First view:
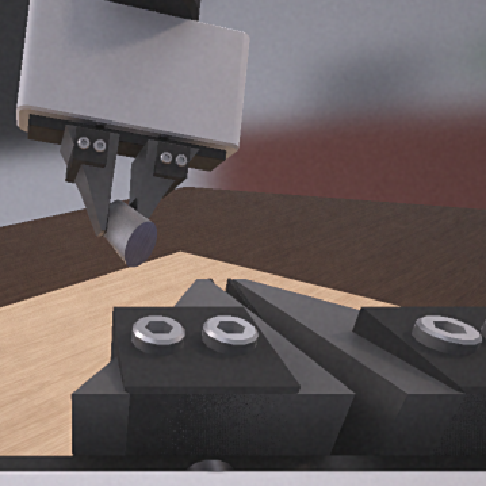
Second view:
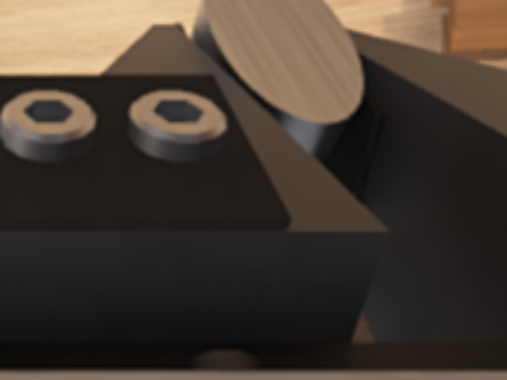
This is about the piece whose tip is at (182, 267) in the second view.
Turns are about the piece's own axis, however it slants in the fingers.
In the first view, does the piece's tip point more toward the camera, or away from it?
toward
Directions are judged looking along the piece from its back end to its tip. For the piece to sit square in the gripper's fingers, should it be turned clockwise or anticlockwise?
clockwise
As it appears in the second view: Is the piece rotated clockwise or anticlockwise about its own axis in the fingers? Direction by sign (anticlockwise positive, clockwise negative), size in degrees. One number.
14
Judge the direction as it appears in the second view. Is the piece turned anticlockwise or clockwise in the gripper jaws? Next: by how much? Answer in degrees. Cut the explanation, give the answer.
anticlockwise, 14 deg
